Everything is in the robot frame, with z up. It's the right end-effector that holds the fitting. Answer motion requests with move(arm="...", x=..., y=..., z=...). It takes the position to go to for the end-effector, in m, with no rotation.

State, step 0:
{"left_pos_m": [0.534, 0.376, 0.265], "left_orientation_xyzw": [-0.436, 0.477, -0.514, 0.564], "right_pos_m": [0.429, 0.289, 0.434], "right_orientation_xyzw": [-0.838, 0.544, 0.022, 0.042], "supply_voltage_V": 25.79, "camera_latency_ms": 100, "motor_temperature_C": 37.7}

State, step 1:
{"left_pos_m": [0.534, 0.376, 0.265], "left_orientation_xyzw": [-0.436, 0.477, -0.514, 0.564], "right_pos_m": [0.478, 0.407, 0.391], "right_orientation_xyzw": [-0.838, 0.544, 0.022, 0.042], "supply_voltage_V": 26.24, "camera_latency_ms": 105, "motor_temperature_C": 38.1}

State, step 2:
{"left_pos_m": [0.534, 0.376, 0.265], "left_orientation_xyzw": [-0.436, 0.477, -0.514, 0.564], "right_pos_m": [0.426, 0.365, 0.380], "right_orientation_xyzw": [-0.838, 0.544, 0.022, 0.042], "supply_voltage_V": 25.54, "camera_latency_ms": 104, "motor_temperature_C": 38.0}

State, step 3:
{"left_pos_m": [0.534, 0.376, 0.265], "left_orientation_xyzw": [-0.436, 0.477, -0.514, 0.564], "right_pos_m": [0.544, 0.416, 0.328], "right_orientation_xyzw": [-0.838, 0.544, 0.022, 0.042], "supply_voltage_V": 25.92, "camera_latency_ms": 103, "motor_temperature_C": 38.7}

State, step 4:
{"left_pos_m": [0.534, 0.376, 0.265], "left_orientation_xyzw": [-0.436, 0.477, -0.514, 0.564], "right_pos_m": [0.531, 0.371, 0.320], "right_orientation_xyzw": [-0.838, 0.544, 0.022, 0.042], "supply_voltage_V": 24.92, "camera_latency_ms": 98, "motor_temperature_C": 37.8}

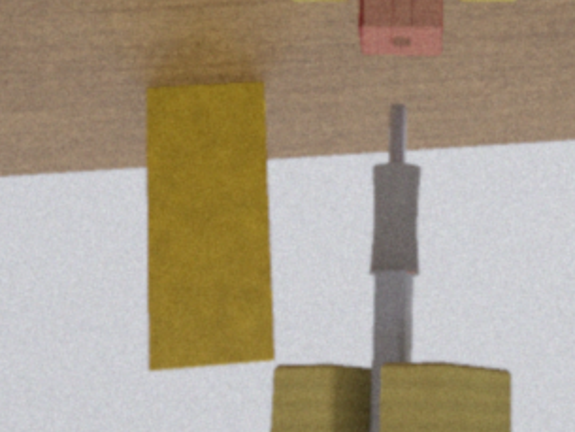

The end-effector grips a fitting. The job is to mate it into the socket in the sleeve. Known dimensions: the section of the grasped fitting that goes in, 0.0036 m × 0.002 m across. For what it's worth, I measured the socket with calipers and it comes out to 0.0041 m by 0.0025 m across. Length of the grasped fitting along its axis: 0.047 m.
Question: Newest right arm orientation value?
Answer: [-0.838, 0.544, 0.022, 0.042]

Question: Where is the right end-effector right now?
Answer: [0.531, 0.371, 0.320]
